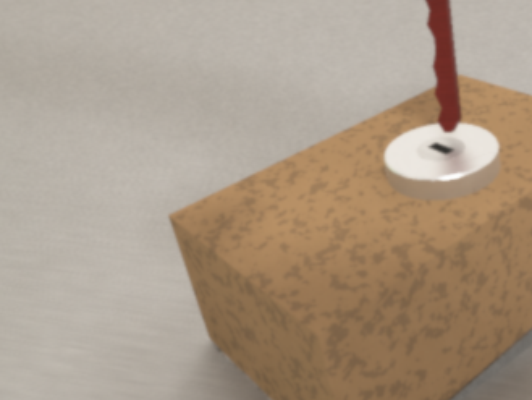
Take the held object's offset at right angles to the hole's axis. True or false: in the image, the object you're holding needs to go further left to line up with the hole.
True

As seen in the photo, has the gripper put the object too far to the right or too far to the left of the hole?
It has put it too far to the right.

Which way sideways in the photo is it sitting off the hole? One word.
right

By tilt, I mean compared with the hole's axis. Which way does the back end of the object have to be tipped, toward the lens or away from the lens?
Toward the lens

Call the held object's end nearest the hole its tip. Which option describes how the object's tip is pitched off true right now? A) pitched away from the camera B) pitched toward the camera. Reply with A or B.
B

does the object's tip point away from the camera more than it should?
no

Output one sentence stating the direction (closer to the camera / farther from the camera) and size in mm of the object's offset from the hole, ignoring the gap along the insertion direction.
The object is 4.5 mm farther from the camera.

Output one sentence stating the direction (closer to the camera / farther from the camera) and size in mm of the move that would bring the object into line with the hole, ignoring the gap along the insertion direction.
Move it 4.5 mm closer to the camera.

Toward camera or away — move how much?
4.5 mm toward the camera.
